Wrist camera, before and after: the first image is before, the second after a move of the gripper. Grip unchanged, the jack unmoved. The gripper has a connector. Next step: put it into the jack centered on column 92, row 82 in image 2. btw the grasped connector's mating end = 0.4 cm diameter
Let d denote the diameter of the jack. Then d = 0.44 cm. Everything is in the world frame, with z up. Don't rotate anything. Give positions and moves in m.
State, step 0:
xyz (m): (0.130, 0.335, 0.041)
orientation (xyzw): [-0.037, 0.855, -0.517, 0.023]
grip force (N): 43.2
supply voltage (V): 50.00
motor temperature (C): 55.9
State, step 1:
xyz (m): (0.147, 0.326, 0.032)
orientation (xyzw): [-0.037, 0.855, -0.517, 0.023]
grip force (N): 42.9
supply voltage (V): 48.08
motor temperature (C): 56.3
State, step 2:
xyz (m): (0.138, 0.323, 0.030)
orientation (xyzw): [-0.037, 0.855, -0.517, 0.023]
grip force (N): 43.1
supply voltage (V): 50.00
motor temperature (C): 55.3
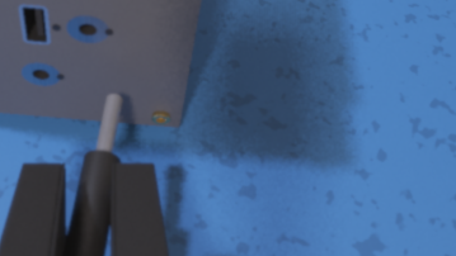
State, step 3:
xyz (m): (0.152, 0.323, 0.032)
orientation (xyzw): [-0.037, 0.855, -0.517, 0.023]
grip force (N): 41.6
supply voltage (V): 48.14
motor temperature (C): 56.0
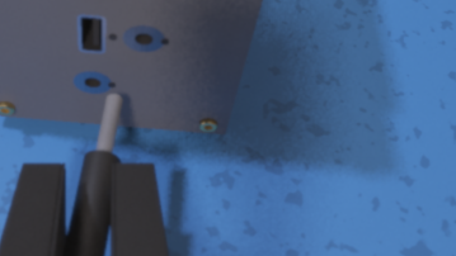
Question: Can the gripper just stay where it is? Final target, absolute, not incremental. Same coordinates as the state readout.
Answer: (0.152, 0.323, 0.032)

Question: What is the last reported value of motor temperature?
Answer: 56.0 C
